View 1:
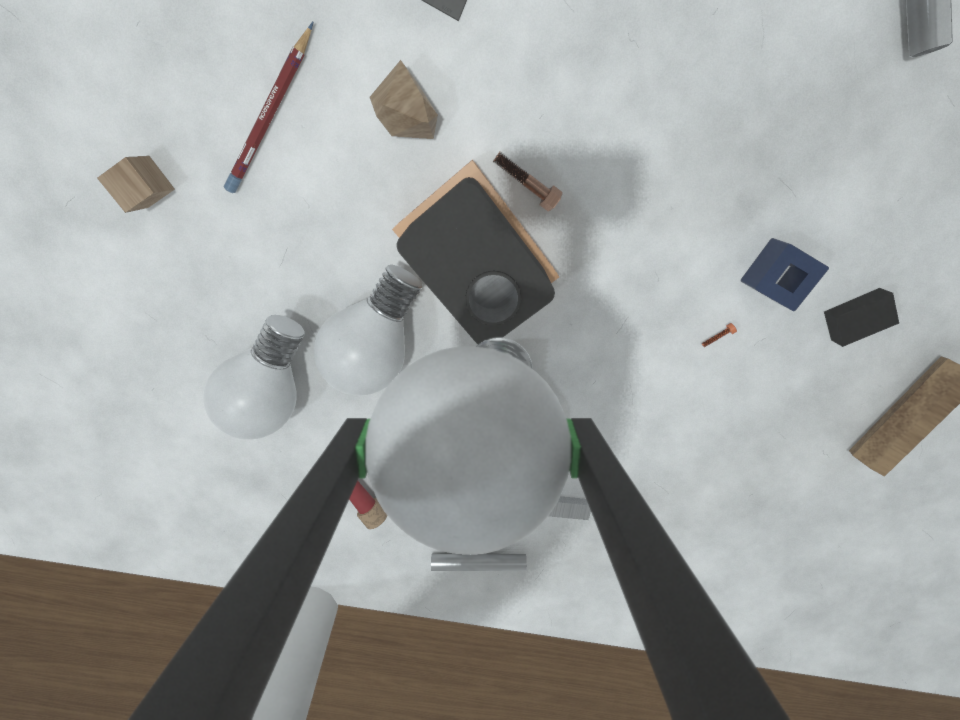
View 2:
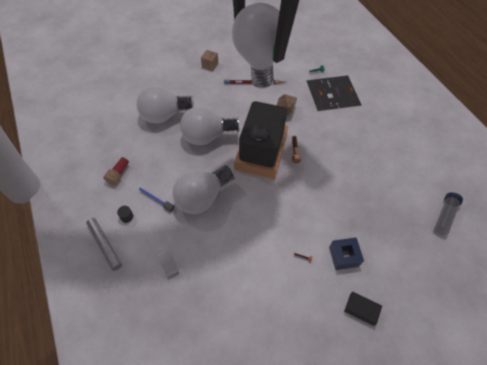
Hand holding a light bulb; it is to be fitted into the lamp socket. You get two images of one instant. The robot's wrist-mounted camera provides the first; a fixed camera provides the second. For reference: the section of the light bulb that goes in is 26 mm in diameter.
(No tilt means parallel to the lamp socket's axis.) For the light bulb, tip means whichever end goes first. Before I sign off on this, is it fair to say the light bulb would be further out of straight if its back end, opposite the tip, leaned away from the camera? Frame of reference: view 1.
No
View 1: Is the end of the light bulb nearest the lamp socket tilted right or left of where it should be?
right
